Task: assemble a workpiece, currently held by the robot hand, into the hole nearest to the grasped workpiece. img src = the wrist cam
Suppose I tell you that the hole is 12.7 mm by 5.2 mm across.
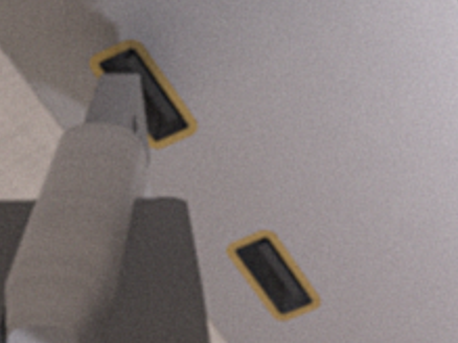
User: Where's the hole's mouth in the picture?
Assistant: (144, 95)
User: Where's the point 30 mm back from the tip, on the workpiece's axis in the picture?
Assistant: (74, 281)
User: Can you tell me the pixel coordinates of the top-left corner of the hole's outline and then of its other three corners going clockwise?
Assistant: (96, 62), (133, 45), (191, 127), (154, 143)
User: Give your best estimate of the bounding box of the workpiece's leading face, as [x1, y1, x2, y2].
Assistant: [99, 72, 151, 160]
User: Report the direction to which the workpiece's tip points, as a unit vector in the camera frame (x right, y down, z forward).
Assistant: [-0.01, -0.62, 0.79]
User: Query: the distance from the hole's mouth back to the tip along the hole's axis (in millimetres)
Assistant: 6 mm
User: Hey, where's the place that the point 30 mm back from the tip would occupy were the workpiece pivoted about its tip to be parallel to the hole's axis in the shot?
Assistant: (87, 278)
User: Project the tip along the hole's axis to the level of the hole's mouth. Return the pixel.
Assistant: (132, 90)
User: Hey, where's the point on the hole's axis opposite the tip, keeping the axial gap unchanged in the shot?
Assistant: (138, 122)
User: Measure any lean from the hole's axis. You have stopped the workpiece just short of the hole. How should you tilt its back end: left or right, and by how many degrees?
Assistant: Right, 2°
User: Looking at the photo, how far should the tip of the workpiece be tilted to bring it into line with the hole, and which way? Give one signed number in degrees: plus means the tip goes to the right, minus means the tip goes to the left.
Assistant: -2°
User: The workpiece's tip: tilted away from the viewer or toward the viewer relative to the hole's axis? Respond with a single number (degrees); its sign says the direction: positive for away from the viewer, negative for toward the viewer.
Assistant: -1
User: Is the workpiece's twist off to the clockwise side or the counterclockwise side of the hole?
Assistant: clockwise
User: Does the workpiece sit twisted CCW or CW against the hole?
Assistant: It sits twisted 26° CW.
